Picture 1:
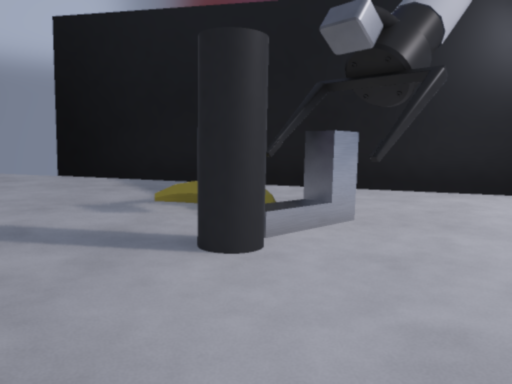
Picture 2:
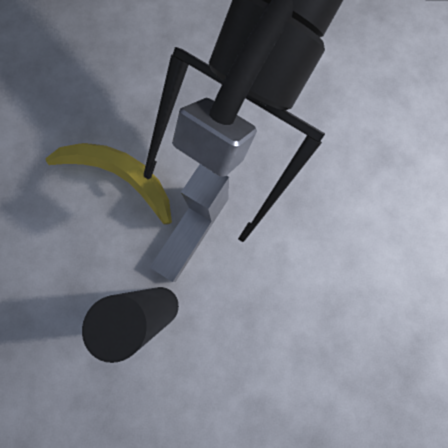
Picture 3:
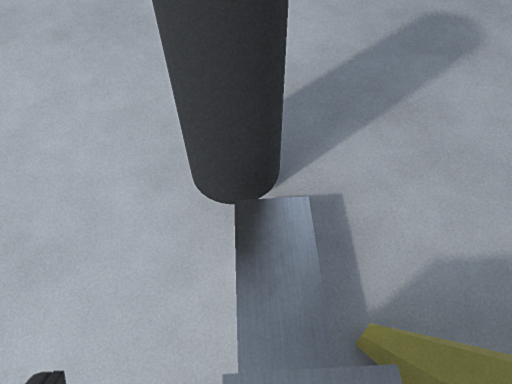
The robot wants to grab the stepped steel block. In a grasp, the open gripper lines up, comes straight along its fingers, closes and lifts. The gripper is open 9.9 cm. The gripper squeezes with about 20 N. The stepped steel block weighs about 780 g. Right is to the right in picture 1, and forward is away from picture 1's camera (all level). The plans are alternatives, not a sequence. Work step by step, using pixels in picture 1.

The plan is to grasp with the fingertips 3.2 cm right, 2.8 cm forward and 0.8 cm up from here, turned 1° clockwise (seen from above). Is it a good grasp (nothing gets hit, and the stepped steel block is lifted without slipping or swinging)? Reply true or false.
Open fingertips: [303, 146] and [402, 148]
Their height above the table: 6.0 cm
Way in: clear.
Between the pads: nothing. They close 0.4 cm short of it.
Answer: false

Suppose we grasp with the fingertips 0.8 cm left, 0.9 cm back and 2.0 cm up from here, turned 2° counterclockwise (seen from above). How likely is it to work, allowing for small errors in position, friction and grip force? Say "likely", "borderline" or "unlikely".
Open fingertips: [258, 131] and [364, 130]
Their height above the table: 7.1 cm
Way in: clear.
Between the pads: nothing. They close 0.6 cm to the side of it.
Answer: unlikely
